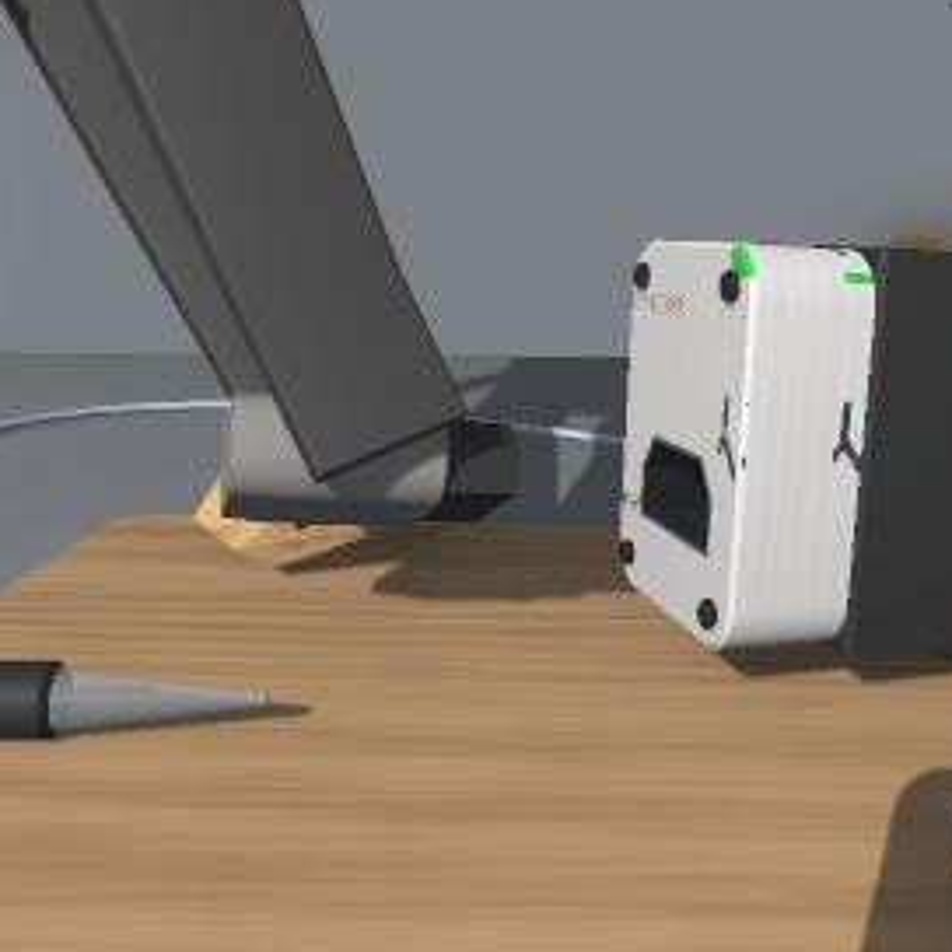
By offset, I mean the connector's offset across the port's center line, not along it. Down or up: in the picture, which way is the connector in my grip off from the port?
up
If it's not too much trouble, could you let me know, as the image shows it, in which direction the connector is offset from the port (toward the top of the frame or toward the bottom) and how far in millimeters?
Toward the top of the frame, 3.2 mm
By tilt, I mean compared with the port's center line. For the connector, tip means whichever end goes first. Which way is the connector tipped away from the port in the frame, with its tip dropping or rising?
dropping
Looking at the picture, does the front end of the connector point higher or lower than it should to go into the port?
lower
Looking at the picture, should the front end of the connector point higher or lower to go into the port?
higher
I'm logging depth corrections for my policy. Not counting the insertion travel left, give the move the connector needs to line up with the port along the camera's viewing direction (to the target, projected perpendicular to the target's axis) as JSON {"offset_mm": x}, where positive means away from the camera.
{"offset_mm": -15.0}
